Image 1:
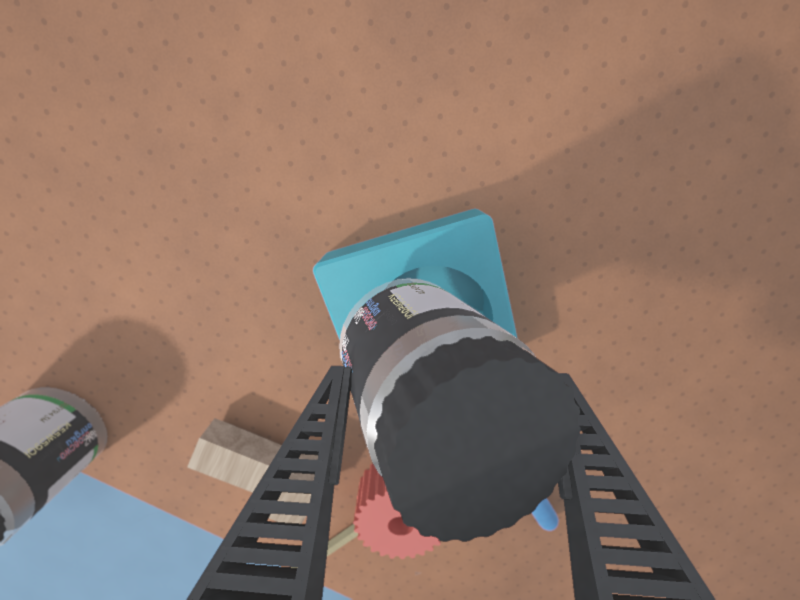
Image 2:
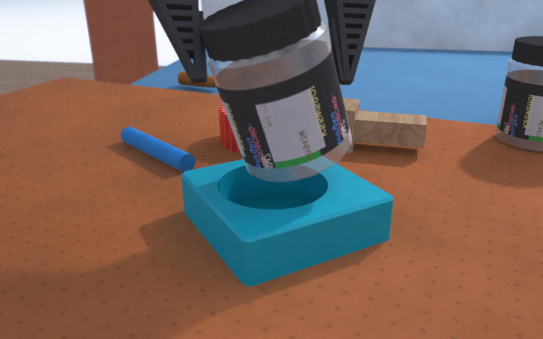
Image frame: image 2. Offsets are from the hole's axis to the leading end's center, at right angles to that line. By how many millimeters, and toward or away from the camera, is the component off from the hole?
4 mm away from the camera.

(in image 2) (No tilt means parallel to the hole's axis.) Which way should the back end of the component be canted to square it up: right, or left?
It should be canted right.

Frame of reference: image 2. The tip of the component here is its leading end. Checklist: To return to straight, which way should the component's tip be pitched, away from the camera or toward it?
The tip should be pitched 7° toward the camera.

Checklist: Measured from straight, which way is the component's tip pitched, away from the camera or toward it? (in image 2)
The tip is pitched 7° away from the camera.

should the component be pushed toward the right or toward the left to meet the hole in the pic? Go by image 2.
toward the left
